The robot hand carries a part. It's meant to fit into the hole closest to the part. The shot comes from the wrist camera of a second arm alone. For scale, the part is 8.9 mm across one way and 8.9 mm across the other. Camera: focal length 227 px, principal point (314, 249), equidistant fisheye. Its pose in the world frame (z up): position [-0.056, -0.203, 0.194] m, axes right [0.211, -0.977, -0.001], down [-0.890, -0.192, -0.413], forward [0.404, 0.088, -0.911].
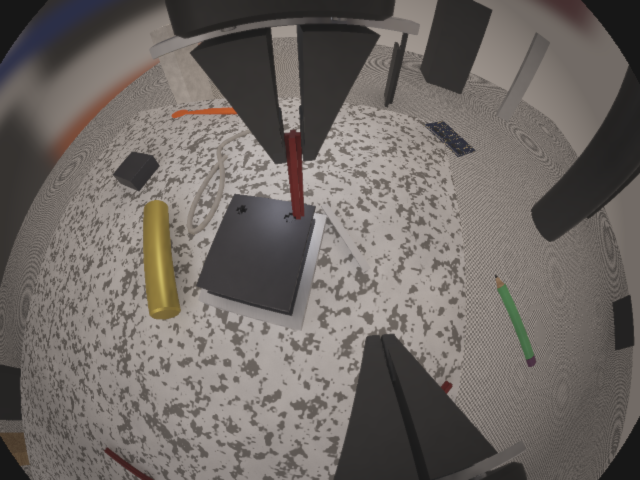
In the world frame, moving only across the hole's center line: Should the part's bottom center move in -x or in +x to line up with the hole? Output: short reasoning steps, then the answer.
Move right ≈ -7.0 mm, along [0.37, -0.93, 0.00]
Move away from the camera ≈ -0.7 mm, along [0.93, 0.37, 0.00]
x: -7.0 × 0.37 + -0.7 × 0.93 = -3.2 mm
Answer: -x
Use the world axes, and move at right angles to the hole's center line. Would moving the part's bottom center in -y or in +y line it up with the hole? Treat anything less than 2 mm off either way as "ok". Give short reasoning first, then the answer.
Move right ≈ -7.0 mm, along [0.37, -0.93, 0.00]
Move away from the camera ≈ -0.7 mm, along [0.93, 0.37, 0.00]
y: -7.0 × -0.93 + -0.7 × 0.37 = 6.3 mm
Answer: +y
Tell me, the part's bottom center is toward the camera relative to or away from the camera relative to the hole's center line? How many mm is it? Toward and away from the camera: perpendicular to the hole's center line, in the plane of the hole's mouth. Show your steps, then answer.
Bottom at (298, 214), hole at (290, 217)
Gap along the axis ≈ 1.0 mm
Pushed straight in, it lands at (298, 215)
Its miss has a component of 0.7 px away from the camera
Scale that way ≈ 1.05 px/mm
Offset = 0.7 / 1.05 = 0.7 mm
Answer: away, 0.7 mm
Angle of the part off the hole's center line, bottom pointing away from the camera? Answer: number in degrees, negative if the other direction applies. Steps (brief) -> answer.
Bottom at (298, 214)
50 mm back along its center line: (295, 167)
If it were straight, that would be at (293, 170)
The difference has a component of 2.7 px away from the camera
At about 1.13 px/mm, that's 2.7 / 1.13 = 2.4 mm
Its tail end leans asin(2.4 / 50) = 3° that way, so its bottom points toward the camera
Answer: -3
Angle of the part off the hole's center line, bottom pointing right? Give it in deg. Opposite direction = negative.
-1
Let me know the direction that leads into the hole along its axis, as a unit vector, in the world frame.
[0.00, 0.00, -1.00]
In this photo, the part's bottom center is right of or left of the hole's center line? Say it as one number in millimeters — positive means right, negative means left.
7.0
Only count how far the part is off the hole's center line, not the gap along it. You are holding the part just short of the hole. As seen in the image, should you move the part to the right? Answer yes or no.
No
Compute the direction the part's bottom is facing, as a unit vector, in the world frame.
[-0.05, 0.00, -1.00]
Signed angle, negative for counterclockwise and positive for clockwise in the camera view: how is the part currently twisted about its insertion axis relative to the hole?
-11°
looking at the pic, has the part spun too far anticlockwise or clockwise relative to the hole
anticlockwise
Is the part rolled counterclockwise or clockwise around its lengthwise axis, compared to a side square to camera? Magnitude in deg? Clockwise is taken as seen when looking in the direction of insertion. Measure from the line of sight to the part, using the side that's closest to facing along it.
clockwise, 7 deg
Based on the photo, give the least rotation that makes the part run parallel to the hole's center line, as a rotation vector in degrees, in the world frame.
[0, -3, 0]
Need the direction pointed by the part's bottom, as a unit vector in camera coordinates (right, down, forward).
[-0.01, 0.46, 0.89]
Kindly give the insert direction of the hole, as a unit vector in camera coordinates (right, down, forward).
[0.00, 0.41, 0.91]
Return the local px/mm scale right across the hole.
1.3
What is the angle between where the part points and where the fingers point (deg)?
3 deg
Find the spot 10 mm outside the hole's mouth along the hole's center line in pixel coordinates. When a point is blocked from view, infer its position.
(288, 210)
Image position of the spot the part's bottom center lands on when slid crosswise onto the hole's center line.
(290, 216)
